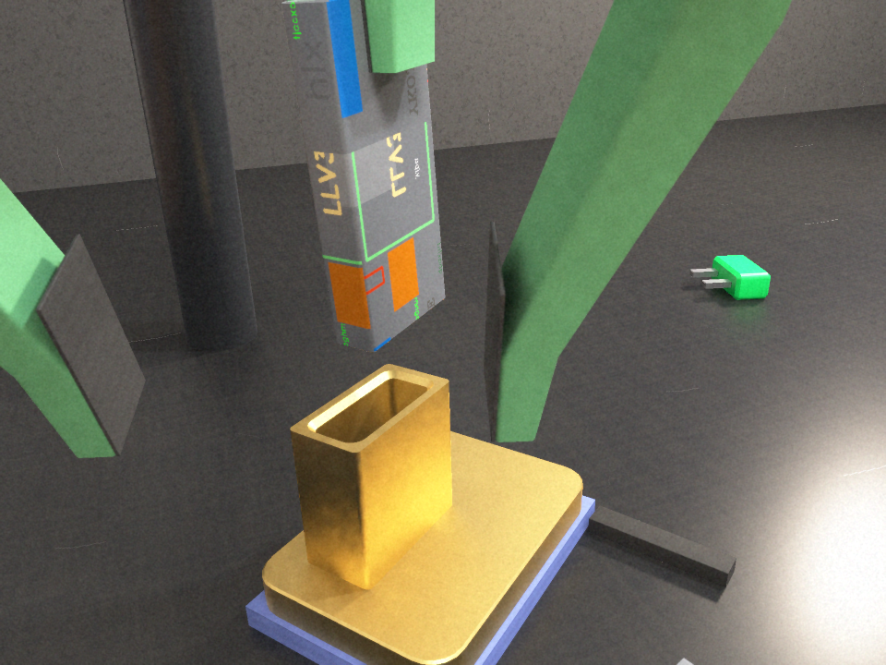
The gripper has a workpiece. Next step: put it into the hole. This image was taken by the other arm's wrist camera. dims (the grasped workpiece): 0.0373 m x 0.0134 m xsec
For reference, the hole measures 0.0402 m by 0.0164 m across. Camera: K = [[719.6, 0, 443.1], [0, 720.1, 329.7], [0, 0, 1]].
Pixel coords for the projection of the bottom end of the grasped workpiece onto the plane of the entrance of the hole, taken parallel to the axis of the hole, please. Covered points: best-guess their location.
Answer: (399, 410)
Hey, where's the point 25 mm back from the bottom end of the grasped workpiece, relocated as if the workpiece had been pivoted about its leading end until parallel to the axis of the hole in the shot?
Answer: (388, 235)
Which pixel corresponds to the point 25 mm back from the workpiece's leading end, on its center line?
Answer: (384, 238)
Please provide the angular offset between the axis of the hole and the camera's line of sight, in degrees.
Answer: 61
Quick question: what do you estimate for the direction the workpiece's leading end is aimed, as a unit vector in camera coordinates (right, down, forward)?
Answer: [0.07, 0.88, 0.47]
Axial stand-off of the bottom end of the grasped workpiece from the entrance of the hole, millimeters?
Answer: 30.3 mm
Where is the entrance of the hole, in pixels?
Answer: (373, 403)
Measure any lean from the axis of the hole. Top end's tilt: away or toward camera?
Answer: toward
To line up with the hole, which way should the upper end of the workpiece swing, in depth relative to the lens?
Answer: Away from the lens
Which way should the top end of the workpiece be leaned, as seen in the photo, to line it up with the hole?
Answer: Right
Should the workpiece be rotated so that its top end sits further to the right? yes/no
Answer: yes
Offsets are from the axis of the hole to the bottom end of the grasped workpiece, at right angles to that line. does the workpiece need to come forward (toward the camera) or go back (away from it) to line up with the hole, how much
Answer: back, 5.3 mm
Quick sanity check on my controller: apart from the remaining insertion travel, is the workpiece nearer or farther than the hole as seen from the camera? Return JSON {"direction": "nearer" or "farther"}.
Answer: {"direction": "nearer"}
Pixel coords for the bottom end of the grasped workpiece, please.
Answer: (393, 319)
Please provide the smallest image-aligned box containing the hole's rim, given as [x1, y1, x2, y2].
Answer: [310, 371, 430, 441]
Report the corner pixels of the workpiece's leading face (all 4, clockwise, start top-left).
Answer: (334, 343), (410, 290), (446, 297), (373, 353)
